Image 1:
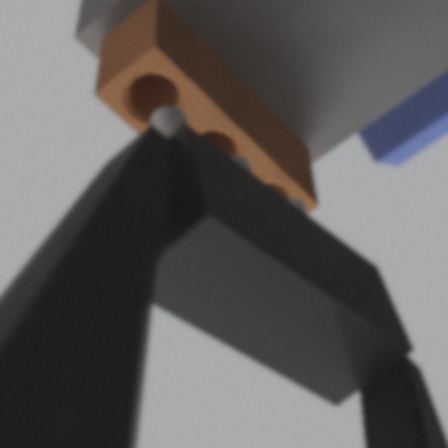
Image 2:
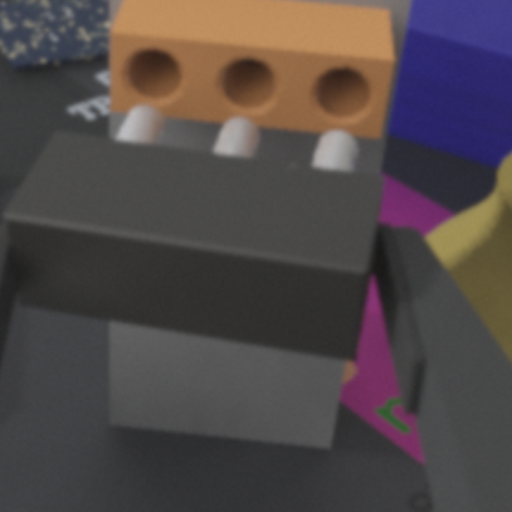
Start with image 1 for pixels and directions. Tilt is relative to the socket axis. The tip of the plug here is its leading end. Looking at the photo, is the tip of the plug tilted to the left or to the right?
To the left.

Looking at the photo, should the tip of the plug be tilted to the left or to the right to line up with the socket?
To the right.

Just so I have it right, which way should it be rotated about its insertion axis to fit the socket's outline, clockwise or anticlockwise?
Clockwise

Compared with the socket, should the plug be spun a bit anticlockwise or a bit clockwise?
clockwise

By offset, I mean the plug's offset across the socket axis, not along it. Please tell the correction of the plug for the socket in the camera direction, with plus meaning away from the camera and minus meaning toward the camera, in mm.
+1.9 mm

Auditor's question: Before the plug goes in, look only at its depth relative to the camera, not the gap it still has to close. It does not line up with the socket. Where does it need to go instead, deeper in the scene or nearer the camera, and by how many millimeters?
Deeper in the scene, 1.9 mm

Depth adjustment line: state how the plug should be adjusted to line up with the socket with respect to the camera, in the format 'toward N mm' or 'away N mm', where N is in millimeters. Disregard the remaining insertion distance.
away 1.9 mm

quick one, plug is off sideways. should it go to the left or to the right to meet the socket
to the left

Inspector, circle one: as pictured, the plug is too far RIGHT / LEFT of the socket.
Right

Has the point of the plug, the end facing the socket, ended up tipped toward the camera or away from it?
Toward the camera

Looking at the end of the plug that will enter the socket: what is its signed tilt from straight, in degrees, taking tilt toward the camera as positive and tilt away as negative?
3°
